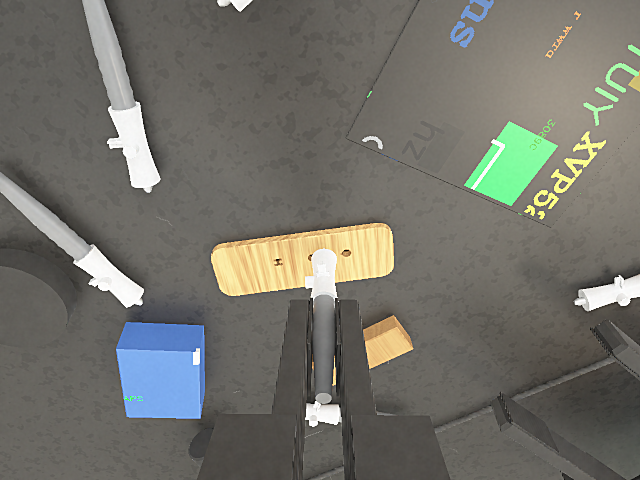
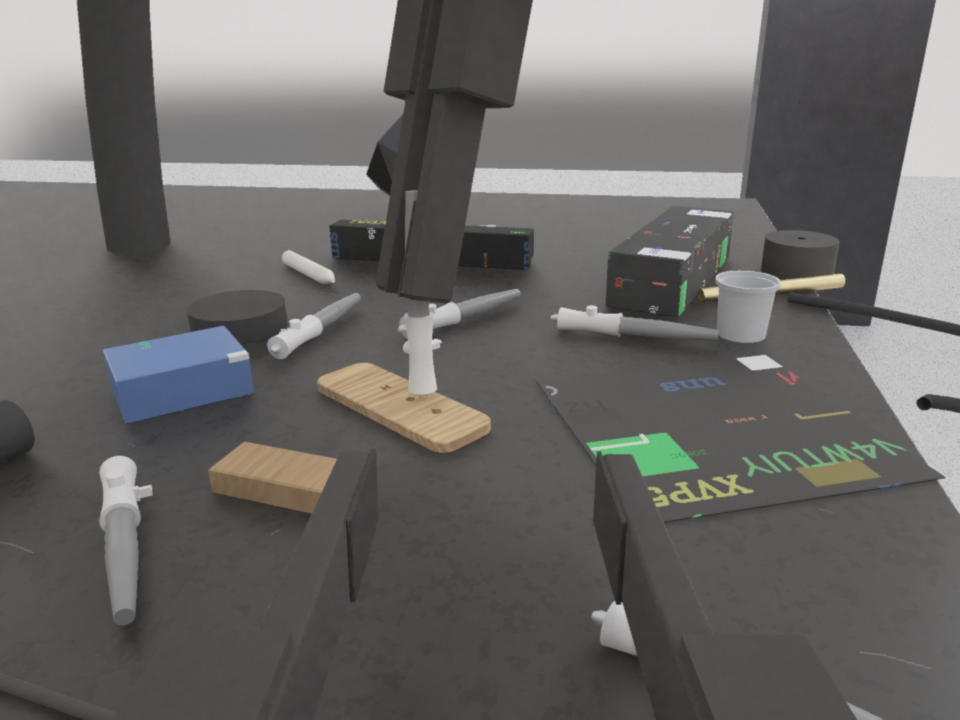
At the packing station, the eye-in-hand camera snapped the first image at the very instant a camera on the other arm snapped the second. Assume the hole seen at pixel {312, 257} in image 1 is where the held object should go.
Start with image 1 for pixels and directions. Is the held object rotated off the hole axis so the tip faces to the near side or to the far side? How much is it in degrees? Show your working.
Tip at (324, 253)
50 mm back along its center line: (323, 331)
If it were straight, that would be at (334, 336)
The difference has a component of 5.2 px to the near side
At about 2.03 px/mm, that's 5.2 / 2.03 = 2.6 mm
Its back end leans asin(2.6 / 50) = 3° that way, so its tip points to the far side
Answer: far side, 3°

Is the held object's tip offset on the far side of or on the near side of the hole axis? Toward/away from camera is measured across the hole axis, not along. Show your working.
Image 1: tip at (324, 253), hole at (312, 257)
Image 2: tip at (423, 400), hole at (410, 399)
Let g be the gap along the axis, d the offset away from image 1's camera, and s the offset to the right in image 1
s ≈ 5.4 mm
In image 1 it looks -1.4 mm out along the axis: 0.59 g + 0.8 d - 0.02 s = -1.4
In image 2 it looks -0.7 mm out along the axis: 0.9 g - 0.26 d - 0.35 s = -0.7
Solving: g = 0.7 mm, d = -2.1 mm
Answer: near side

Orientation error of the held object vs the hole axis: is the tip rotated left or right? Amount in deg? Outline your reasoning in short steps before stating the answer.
Tip at (324, 253)
50 mm back along its center line: (323, 331)
If it were straight, that would be at (334, 336)
The difference has a component of 9.7 px left
At about 2.84 px/mm, that's 9.7 / 2.84 = 3.4 mm
Its back end leans asin(3.4 / 50) = 4° that way, so its tip points right
Answer: right, 4°

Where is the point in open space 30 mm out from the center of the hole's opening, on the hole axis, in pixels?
(316, 303)

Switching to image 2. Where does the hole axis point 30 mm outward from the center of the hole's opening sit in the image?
(406, 327)

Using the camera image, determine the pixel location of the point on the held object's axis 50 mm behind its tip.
(416, 272)

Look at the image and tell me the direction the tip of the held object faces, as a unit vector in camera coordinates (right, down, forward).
[0.02, 0.95, 0.32]

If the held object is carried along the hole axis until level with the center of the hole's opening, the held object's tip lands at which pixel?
(423, 401)

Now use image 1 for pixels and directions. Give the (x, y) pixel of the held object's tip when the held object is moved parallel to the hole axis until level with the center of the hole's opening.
(324, 252)
